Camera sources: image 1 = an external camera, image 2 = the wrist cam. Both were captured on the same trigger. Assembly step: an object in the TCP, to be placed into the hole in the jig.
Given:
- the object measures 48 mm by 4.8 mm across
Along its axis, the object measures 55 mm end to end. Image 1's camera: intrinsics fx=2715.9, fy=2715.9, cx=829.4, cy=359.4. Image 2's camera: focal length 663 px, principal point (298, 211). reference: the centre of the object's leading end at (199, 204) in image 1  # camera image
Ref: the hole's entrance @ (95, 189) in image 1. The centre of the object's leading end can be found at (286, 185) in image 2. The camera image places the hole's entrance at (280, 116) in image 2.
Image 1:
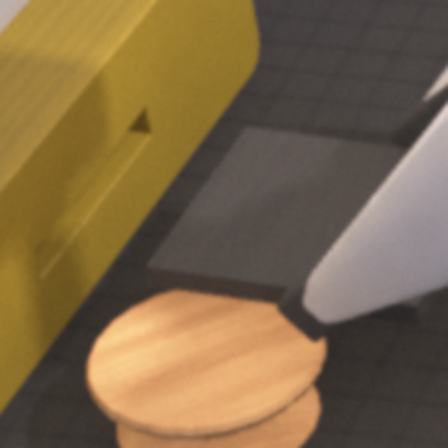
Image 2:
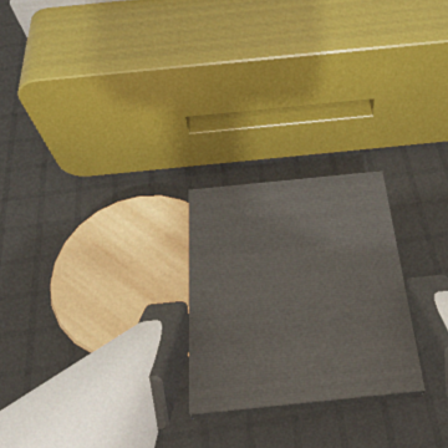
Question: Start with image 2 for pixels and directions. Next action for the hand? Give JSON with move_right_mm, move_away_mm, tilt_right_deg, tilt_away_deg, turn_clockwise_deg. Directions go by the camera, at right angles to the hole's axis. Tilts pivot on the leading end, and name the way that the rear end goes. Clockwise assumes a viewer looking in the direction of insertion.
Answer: {"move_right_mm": 0.3, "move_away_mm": 0.3, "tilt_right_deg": 0, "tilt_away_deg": 0, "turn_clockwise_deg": 0}
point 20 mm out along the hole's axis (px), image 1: (188, 202)
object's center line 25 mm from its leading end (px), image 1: (317, 220)
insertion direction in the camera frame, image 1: [-0.97, -0.14, 0.19]
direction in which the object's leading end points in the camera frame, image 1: [-0.97, -0.14, 0.20]
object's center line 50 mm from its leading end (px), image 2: (305, 381)
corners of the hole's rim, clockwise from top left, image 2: (185, 117), (373, 99), (372, 115), (189, 133)
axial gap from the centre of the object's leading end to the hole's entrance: 22.6 mm
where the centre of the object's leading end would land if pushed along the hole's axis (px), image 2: (279, 115)
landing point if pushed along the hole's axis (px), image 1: (94, 189)
